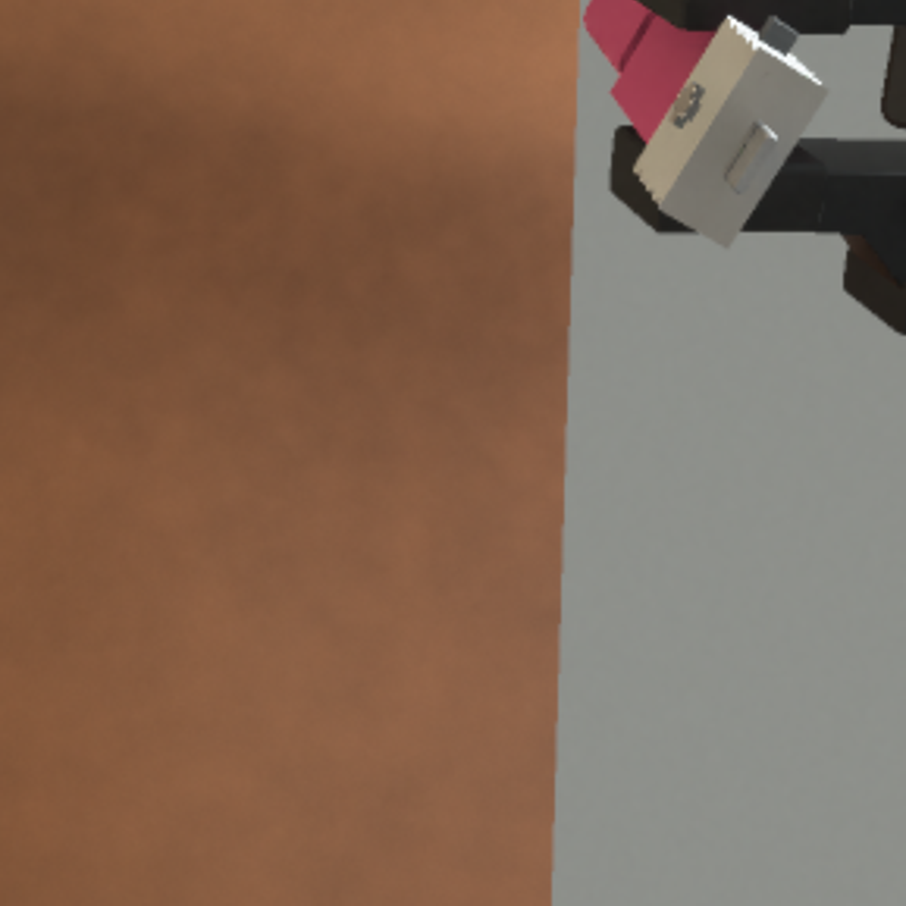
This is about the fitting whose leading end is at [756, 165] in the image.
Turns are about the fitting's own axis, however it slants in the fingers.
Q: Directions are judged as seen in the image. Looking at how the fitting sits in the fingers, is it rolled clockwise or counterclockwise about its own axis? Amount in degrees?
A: clockwise, 26.5 degrees
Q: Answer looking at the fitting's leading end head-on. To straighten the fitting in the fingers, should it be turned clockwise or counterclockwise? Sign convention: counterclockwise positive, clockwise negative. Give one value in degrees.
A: 26.5
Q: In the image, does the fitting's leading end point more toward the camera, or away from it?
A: toward
